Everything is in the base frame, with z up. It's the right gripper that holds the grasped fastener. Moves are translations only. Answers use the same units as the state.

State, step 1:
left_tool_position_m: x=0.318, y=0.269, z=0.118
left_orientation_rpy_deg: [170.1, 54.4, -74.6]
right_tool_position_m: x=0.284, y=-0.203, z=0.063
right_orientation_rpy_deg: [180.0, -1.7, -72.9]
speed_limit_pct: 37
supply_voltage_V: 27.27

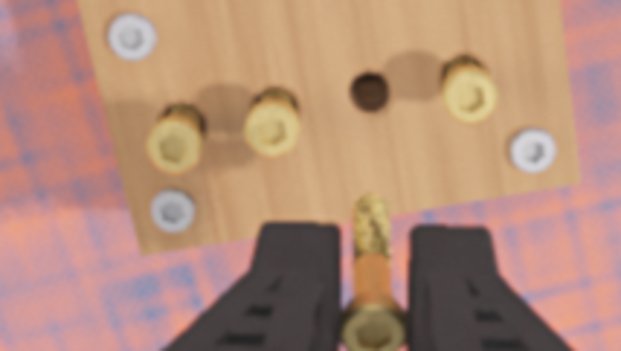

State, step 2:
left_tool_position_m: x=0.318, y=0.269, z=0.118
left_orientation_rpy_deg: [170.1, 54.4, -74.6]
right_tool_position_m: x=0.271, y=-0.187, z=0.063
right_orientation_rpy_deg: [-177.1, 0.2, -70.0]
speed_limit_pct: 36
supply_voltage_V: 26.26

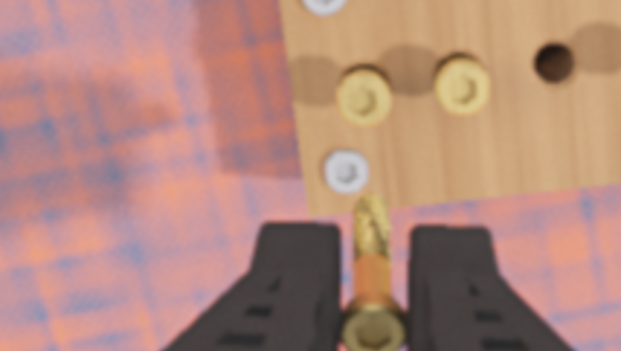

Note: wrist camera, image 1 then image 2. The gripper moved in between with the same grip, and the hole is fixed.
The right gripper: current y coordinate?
-0.187 m
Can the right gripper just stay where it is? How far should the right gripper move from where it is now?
x=0.000, y=0.000, z=0.000
